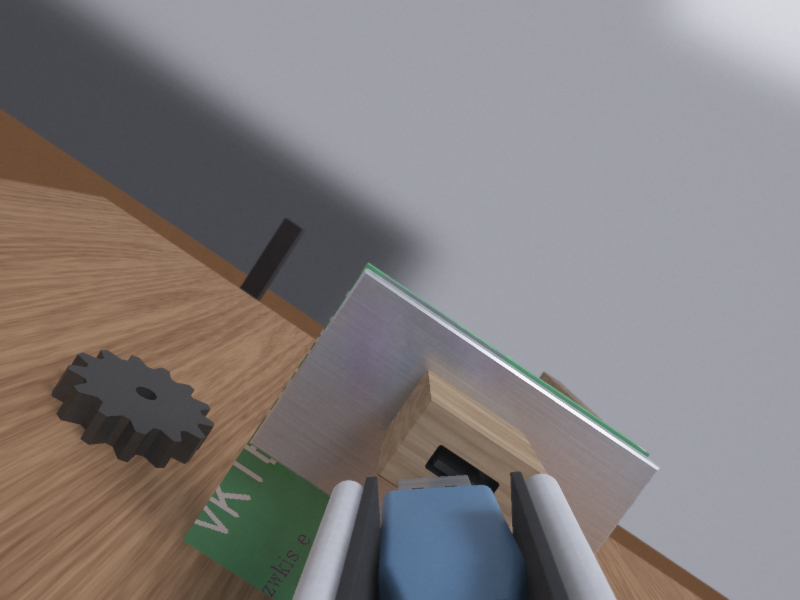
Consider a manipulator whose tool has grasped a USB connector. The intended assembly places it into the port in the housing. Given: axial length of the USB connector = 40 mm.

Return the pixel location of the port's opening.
[462, 475]
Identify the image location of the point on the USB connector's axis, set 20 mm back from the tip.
[443, 544]
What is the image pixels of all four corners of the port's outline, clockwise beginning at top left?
[440, 443], [500, 484], [484, 507], [423, 467]
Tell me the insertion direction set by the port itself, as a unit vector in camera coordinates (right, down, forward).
[0.03, -0.09, 1.00]
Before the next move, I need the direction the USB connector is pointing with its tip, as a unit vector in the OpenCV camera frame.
[-0.01, -0.03, 1.00]
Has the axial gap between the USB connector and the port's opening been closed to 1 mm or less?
Yes
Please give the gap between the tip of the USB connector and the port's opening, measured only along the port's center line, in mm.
0.5
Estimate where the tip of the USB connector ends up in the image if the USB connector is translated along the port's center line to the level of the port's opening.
[433, 488]
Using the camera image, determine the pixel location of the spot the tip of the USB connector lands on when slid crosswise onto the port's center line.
[462, 476]
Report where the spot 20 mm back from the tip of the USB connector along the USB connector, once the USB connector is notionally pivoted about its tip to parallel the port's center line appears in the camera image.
[437, 553]
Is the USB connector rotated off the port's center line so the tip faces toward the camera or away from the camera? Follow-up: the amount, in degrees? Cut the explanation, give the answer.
3 degrees away
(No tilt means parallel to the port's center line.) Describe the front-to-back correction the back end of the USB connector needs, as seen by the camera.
Leaning away from the camera
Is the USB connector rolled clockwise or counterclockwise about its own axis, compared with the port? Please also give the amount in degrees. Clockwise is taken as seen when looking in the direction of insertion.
37 degrees counterclockwise
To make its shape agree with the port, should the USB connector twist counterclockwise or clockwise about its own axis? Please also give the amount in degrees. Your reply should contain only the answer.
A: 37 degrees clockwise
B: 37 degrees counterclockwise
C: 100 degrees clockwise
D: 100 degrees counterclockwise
A
